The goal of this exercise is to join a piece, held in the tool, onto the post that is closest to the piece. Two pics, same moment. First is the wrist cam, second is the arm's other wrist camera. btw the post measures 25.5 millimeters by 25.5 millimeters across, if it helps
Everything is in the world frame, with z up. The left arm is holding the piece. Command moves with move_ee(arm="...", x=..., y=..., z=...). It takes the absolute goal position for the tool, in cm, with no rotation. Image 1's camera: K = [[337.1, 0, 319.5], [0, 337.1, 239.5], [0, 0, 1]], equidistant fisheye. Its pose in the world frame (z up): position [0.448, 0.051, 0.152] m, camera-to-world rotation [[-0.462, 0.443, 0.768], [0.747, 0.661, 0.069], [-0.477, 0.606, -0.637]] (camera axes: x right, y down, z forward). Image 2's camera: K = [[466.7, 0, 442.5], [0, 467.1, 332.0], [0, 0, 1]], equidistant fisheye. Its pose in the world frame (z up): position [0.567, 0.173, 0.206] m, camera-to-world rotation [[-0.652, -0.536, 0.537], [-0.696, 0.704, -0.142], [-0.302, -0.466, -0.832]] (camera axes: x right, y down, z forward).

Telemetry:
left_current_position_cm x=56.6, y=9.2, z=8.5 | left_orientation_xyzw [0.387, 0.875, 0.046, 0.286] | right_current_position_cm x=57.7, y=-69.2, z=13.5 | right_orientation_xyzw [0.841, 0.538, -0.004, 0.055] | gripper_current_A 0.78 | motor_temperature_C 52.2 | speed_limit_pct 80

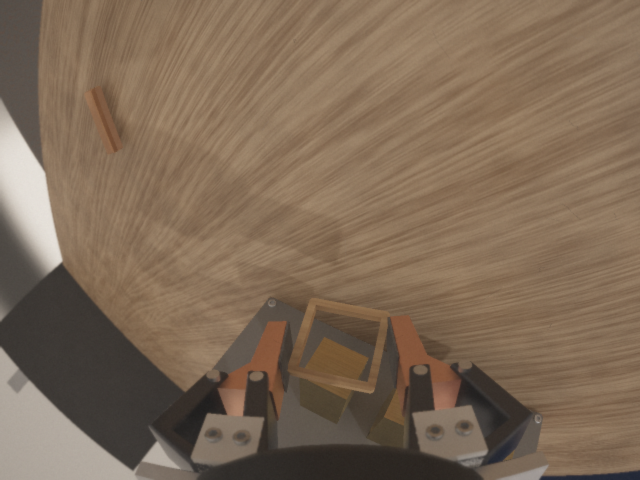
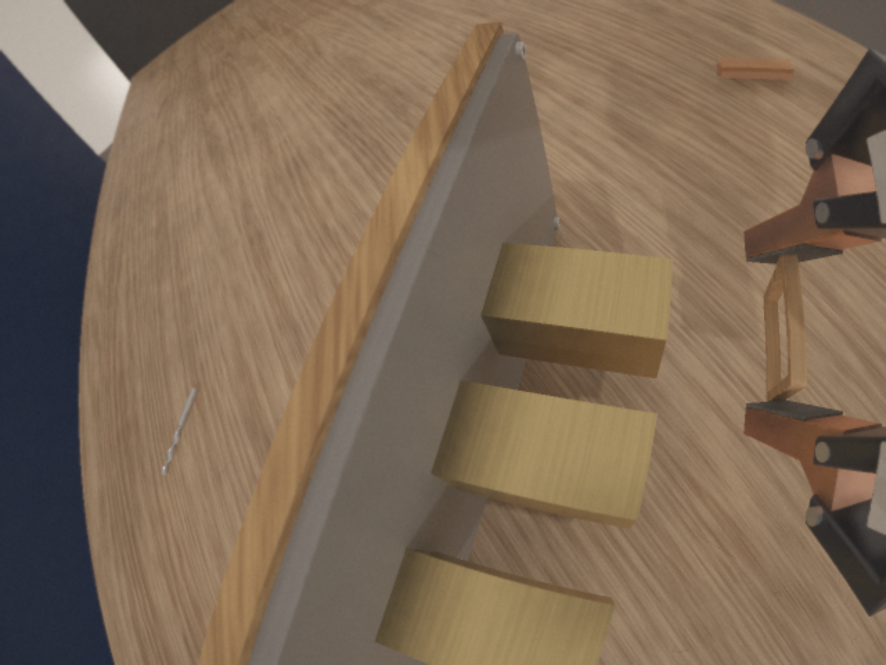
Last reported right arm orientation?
[0.841, 0.538, -0.004, 0.055]
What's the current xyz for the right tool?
x=57.7, y=-69.2, z=13.5
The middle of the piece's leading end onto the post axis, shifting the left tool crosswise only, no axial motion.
move_ee(arm="left", x=56.7, y=9.1, z=8.1)
